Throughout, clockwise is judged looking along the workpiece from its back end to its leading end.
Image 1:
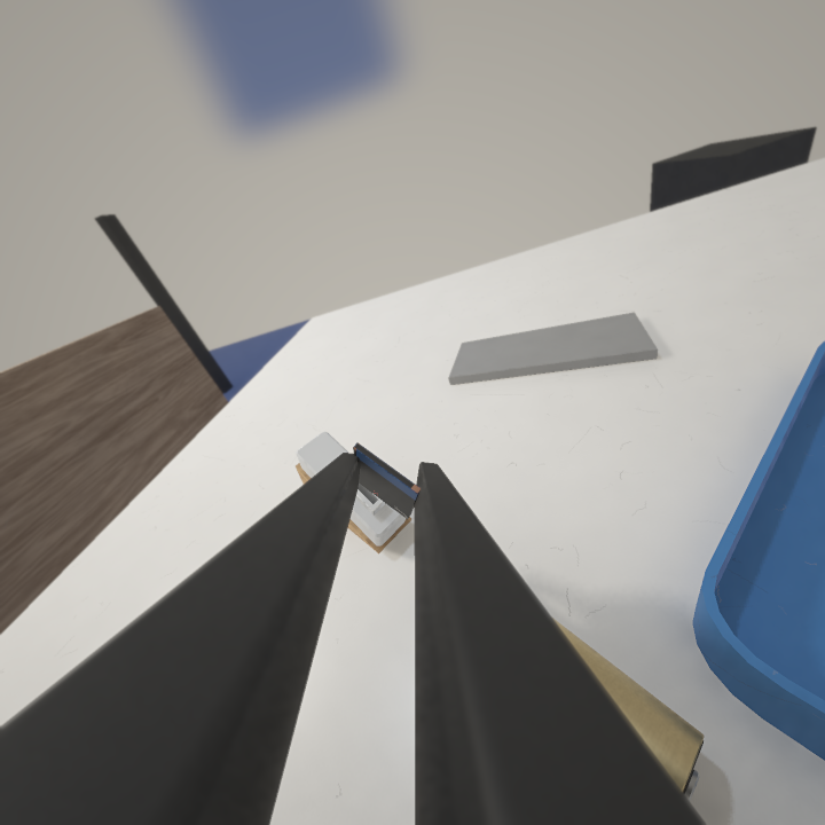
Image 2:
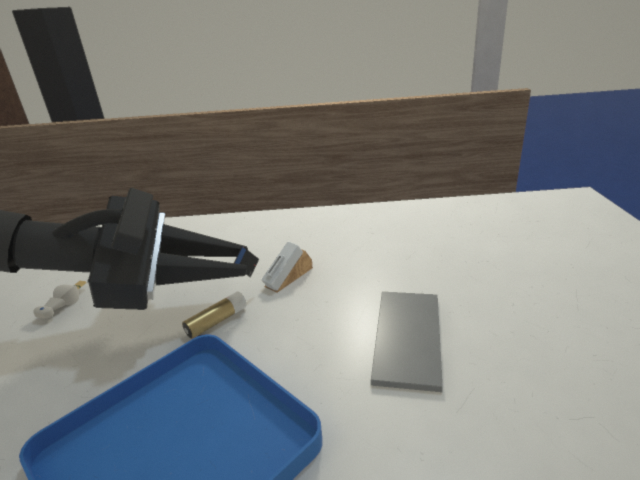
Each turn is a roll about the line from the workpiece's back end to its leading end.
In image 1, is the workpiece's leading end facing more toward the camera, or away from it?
away
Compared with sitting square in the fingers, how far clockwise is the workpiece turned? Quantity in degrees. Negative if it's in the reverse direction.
31
